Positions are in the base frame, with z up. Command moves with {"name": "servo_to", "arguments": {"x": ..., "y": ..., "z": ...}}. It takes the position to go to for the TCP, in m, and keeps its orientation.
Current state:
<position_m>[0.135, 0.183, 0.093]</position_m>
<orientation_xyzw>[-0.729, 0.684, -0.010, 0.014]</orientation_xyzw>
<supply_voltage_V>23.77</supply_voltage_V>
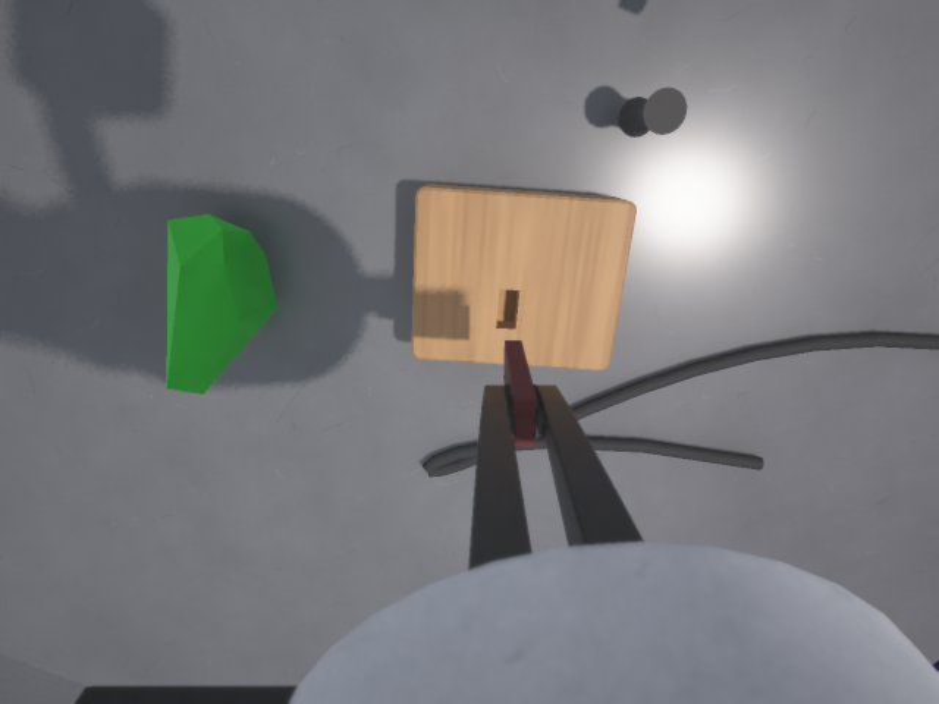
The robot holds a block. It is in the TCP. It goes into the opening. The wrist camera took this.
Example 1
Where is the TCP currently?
[0.135, 0.183, 0.093]
